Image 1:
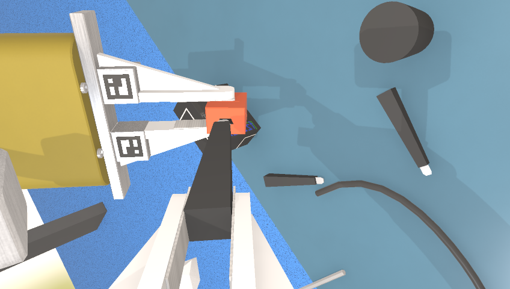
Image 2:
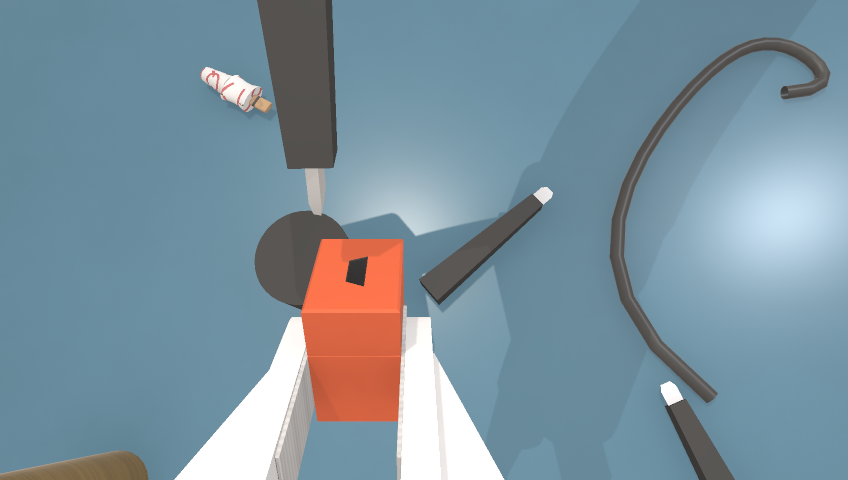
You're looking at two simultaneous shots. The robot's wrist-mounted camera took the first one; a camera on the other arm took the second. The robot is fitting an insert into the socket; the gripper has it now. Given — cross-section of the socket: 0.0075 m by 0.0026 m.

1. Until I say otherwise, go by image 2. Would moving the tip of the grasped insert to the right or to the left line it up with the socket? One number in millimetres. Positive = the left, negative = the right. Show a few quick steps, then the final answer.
Tip at (318, 209), socket at (356, 270)
Gap along the axis ≈ 10.8 mm
Pushed straight in, it lands at (325, 269)
Its miss has a component of 31.1 px to the left
Scale that way ≈ 6.5 px/mm
Offset = 31.1 / 6.5 = 4.8 mm
=> -4.8
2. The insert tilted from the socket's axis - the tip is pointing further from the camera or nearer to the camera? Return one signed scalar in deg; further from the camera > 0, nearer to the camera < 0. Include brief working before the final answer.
Tip at (318, 209)
20 mm back along its center line: (304, 68)
If it were straight, that would be at (302, 70)
The difference has a component of 2.1 px further from the camera
At about 2.2 px/mm, that's 2.1 / 2.2 = 1.0 mm
Its back end leans asin(1.0 / 20) = 3° that way, so its tip points nearer to the camera
=> -3
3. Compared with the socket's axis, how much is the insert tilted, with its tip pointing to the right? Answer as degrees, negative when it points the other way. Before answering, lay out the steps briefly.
Tip at (318, 209)
20 mm back along its center line: (304, 68)
If it were straight, that would be at (302, 70)
The difference has a component of 1.2 px to the right
At about 8.11 px/mm, that's 1.2 / 8.11 = 0.1 mm
Its back end leans asin(0.1 / 20) = 0° that way
=> 0
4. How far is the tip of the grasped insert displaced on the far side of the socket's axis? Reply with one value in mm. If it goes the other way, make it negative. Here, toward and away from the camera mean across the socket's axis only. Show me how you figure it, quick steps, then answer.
Image 2: tip at (318, 209), socket at (356, 270)
Image 1: tip at (223, 120), socket at (225, 121)
Let g be the gap along the axis, d the offset away from image 2's camera, and s the offset to the right in image 2
s ≈ -4.8 mm
In image 2 it looks 9.3 mm out along the axis: 0.81 g + 0.59 d + 0.02 s = 9.3
In image 1 it looks -1.0 mm across the axis (right is positive): 0.91 d + 0.42 s = -1.0
Solving: g = 10.8 mm, d = 1.1 mm
=> 1.1
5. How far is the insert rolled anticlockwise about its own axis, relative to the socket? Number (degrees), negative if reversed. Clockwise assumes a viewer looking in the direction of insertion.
3
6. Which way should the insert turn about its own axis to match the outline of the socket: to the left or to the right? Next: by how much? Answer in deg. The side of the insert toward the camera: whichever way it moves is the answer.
left, 3°
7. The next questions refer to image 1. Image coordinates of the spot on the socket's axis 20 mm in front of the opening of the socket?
(221, 139)
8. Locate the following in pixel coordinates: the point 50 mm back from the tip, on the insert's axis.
(215, 182)
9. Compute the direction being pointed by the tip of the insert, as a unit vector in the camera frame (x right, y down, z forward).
[-0.04, -0.46, 0.89]
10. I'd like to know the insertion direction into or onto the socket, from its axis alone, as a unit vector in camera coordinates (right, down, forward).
[0.01, -0.46, 0.89]
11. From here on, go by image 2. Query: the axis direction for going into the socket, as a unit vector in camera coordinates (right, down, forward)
[-0.01, 0.84, 0.55]
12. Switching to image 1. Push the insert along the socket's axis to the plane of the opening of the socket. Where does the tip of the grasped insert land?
(225, 112)
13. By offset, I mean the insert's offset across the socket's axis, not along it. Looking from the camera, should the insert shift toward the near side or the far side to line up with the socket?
Far side
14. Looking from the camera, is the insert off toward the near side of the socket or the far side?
Near side
